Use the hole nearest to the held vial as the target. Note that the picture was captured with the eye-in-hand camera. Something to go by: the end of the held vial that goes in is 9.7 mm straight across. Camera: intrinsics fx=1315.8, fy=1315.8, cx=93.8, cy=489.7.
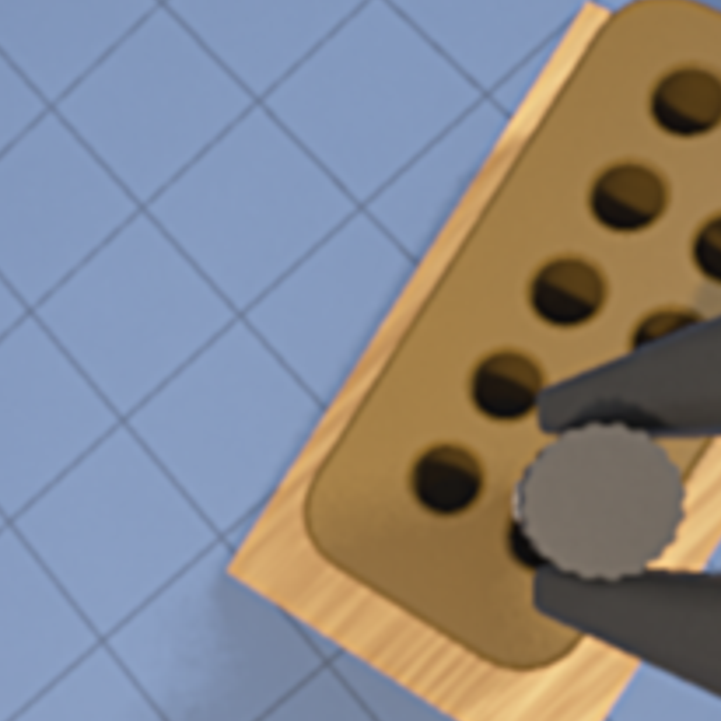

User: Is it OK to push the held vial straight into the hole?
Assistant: Not yet. Tilt the held vial's rear end 6.8 deg up in the image, pivoting on its tip. Move the held vial 4.4 mm down in the image. Then slide it straight in.
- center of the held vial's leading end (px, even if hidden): (547, 500)
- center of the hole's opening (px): (545, 536)
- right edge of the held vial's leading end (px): (581, 499)
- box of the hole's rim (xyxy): [508, 501, 583, 572]
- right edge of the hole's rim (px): (584, 535)
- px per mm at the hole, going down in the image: 6.9
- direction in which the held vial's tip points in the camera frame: [0.28, 0.01, 0.96]
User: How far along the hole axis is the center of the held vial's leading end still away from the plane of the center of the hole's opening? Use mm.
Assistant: Can't tell exactly from nearly end-on: roughly 0 to 19 mm. A side view would help.
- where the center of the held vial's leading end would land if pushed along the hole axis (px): (545, 506)
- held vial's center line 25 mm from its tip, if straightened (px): (556, 476)
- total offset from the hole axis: 4.4 mm
